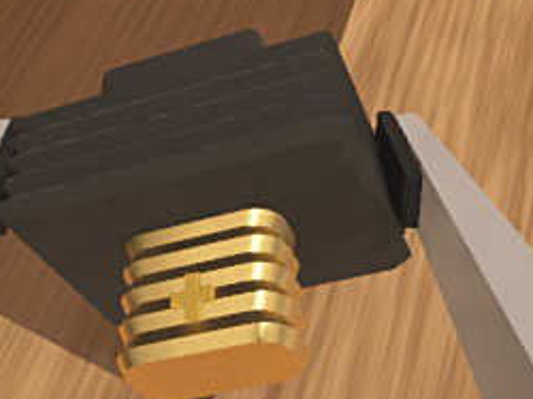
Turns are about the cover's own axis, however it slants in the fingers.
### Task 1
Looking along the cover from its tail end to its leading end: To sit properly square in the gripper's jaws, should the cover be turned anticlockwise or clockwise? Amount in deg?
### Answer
Clockwise, 21.8°

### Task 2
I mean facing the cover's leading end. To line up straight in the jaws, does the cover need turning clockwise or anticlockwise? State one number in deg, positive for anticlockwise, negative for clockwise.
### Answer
21.8
